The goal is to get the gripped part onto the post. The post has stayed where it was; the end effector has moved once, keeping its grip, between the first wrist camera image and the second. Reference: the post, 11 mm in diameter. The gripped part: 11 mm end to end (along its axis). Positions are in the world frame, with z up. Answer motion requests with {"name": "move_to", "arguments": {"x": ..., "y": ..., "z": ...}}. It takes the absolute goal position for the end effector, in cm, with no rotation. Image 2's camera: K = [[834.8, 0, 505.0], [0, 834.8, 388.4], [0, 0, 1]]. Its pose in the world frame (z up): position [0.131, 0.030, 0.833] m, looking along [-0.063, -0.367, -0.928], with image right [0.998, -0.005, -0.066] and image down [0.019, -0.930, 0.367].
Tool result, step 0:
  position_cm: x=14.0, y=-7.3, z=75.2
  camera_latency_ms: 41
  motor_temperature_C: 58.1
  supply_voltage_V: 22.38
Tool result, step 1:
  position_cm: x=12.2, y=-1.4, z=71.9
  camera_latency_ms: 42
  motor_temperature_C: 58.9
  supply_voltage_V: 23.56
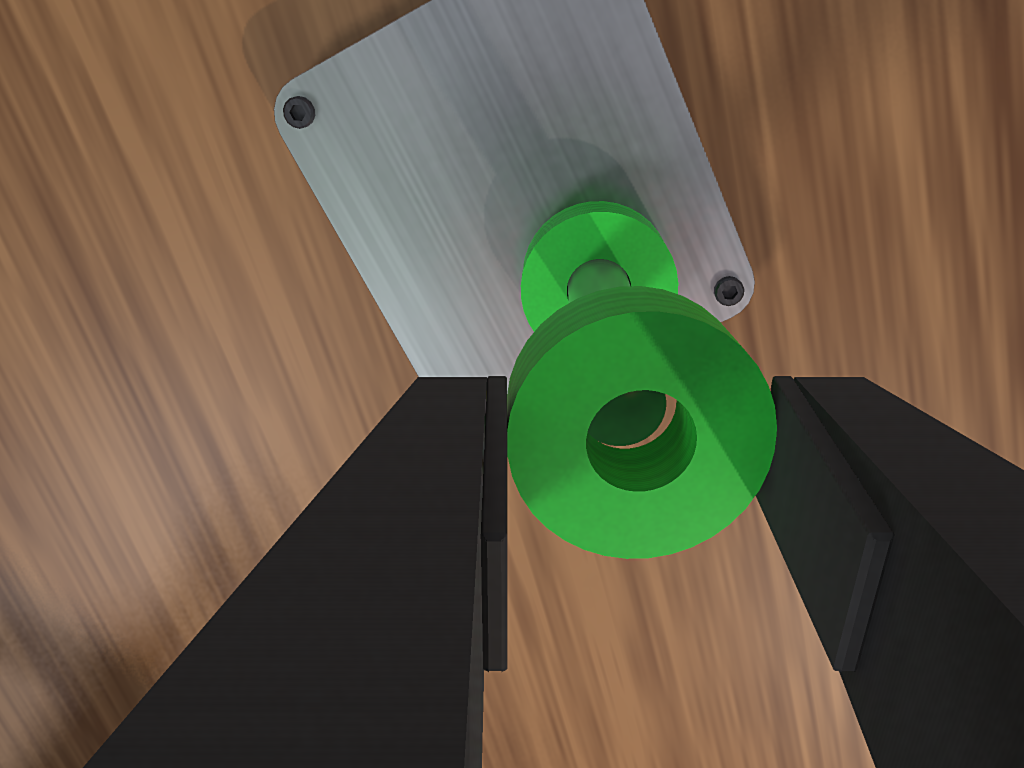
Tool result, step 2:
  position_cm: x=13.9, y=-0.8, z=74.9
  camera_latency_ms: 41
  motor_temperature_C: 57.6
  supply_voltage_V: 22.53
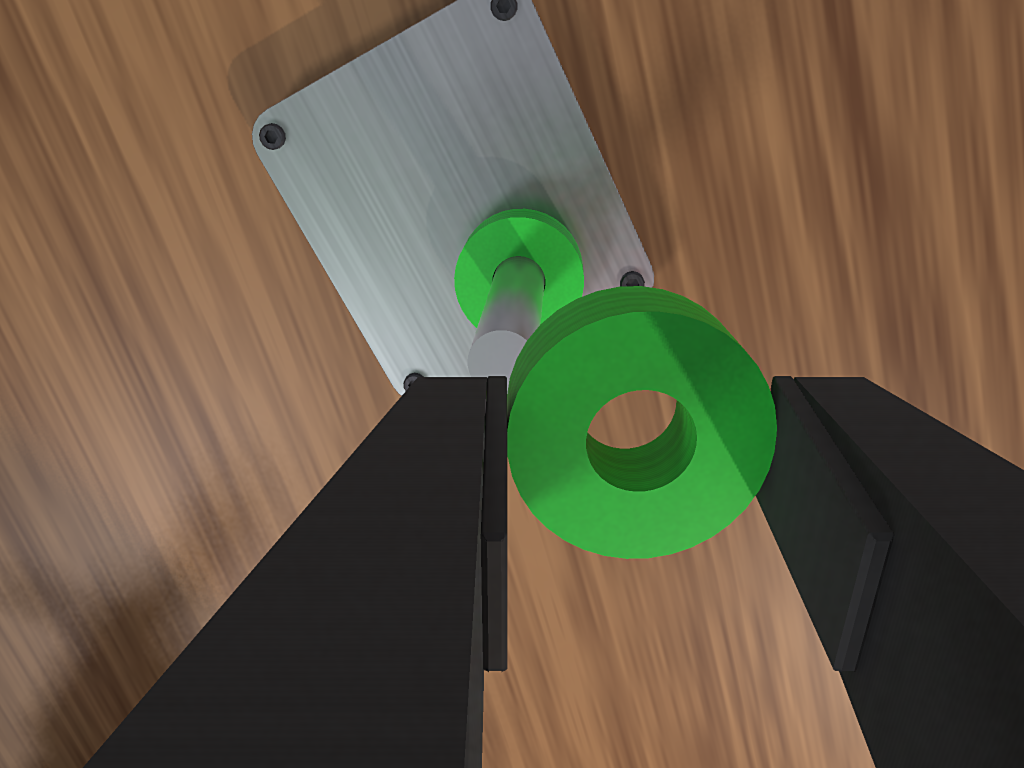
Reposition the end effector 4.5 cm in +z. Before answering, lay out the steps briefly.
Now at x=13.9, y=-0.8, z=74.9
Move by x=0.0, y=0.0, z=4.5
x: 13.9 + 0.0 = 13.9
y: -0.8 + 0.0 = -0.8
z: 74.9 + 4.5 = 79.4
Answer: {"name": "move_to", "arguments": {"x": 13.9, "y": -0.8, "z": 79.4}}
